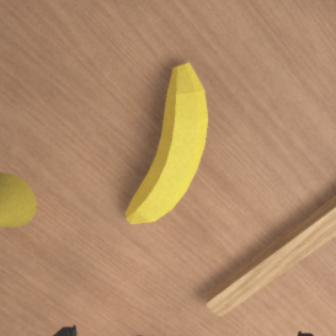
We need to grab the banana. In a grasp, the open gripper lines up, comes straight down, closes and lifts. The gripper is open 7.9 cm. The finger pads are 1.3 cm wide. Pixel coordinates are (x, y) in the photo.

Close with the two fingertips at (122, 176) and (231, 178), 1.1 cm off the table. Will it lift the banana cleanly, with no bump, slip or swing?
Yes
